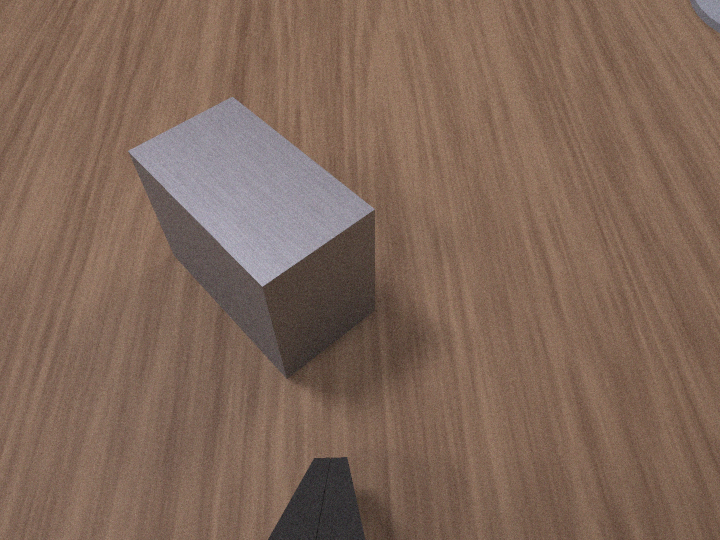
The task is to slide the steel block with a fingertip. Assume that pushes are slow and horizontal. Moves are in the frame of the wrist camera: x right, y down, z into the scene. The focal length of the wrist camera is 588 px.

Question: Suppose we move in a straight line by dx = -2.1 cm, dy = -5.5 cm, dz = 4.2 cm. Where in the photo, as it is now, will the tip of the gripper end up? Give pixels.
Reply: [278, 284]

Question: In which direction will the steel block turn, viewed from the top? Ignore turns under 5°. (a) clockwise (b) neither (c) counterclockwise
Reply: b
